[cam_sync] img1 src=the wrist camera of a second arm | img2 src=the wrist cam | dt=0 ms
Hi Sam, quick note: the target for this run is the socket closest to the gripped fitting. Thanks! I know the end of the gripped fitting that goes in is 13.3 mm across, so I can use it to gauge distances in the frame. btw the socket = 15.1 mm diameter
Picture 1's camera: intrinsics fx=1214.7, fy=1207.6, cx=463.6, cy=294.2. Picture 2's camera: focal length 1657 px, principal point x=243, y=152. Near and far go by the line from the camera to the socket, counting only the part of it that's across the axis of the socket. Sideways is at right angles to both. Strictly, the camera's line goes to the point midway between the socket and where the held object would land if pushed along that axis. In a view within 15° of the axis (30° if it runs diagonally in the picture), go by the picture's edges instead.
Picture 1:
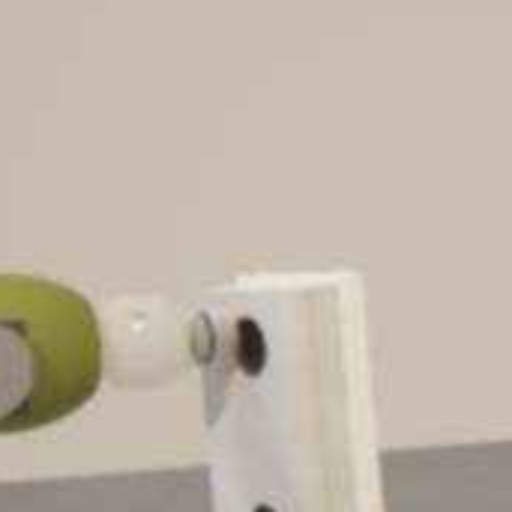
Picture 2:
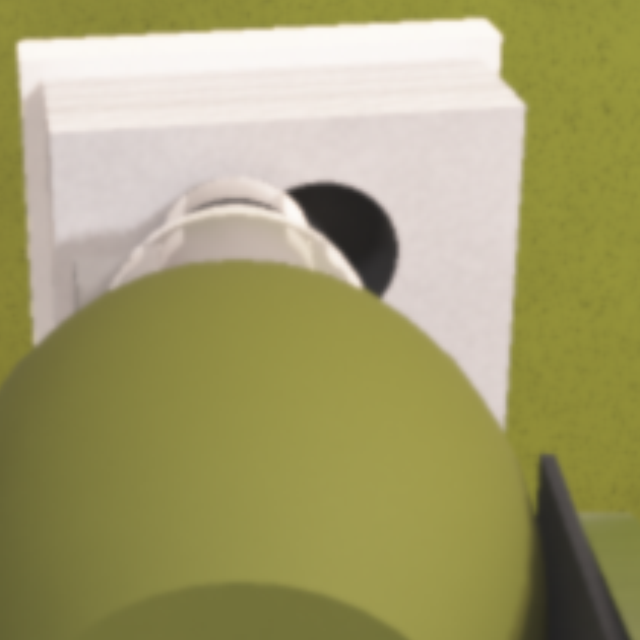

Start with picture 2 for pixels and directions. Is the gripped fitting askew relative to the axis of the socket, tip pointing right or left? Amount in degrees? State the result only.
6.9° right
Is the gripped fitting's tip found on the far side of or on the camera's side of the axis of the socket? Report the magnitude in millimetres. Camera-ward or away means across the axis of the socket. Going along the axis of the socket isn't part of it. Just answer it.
5 mm to the camera's side
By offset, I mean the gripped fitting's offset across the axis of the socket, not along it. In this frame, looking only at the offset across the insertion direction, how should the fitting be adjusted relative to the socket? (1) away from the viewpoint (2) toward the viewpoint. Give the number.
1
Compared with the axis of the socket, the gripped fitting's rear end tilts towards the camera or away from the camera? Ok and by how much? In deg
5.8° towards
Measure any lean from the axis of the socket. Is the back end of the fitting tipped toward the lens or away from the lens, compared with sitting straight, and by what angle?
Toward the lens, 5.8°
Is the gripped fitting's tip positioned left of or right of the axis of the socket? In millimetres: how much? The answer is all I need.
6 mm left
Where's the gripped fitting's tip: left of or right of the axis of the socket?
left
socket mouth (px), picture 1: x=249, y=346
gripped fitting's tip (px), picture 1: x=227, y=336
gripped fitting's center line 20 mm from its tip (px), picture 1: x=147, y=342
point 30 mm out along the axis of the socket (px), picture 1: x=134, y=364
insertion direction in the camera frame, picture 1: [0.73, -0.10, 0.68]
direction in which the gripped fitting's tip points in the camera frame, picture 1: [0.82, -0.05, 0.57]
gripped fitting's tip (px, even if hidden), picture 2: x=235, y=245
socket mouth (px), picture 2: x=317, y=259
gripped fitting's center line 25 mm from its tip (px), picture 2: x=236, y=370
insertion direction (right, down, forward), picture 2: [-0.16, -0.36, 0.92]
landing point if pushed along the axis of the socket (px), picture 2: x=233, y=240
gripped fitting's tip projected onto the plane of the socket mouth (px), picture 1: x=231, y=336
